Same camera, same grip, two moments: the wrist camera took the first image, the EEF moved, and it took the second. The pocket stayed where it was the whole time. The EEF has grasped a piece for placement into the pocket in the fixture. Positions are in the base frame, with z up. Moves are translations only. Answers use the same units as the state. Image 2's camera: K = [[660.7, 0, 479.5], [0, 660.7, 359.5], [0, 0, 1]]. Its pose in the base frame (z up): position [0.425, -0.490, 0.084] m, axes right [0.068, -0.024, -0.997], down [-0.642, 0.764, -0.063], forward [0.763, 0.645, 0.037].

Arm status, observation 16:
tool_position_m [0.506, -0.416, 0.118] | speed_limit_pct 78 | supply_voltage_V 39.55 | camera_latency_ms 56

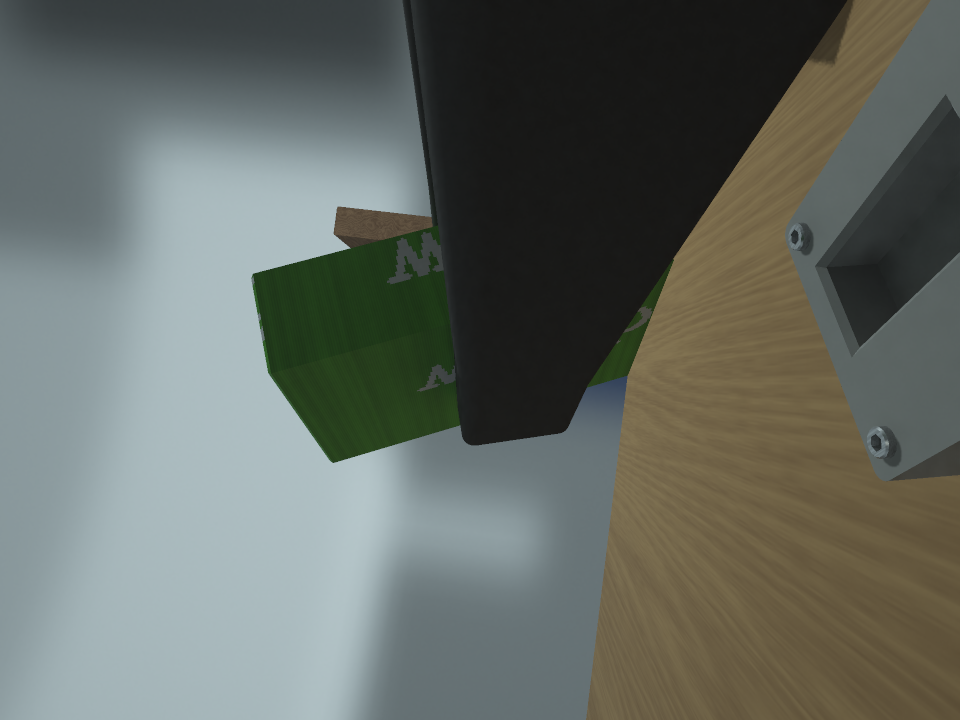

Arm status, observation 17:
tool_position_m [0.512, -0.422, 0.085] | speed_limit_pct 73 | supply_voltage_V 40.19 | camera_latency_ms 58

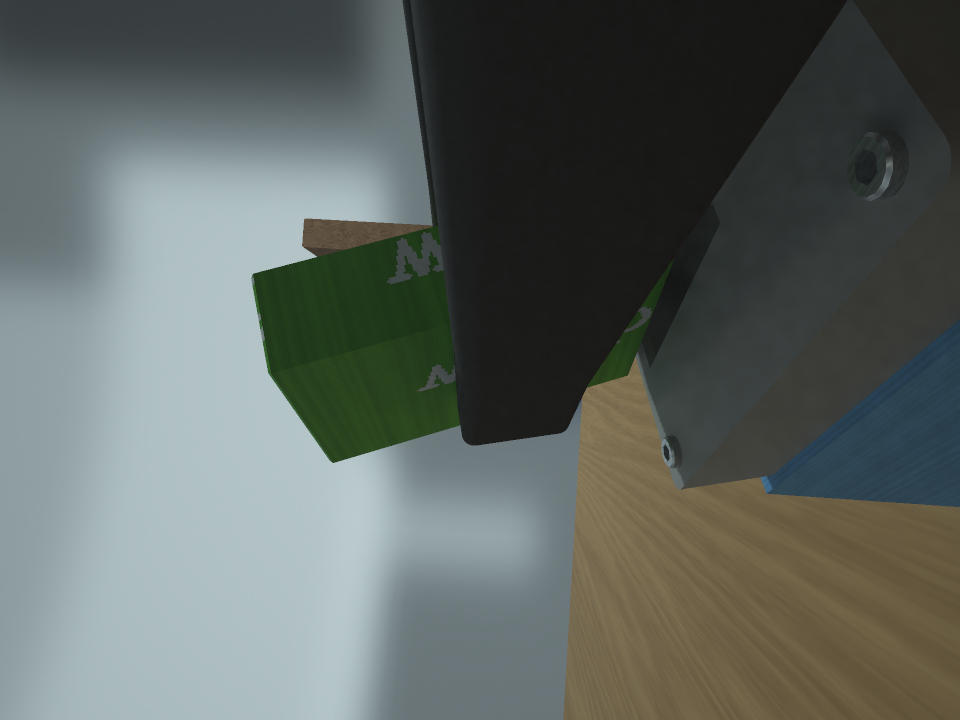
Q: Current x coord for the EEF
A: 0.512 m
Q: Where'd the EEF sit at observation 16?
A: [0.506, -0.416, 0.118]
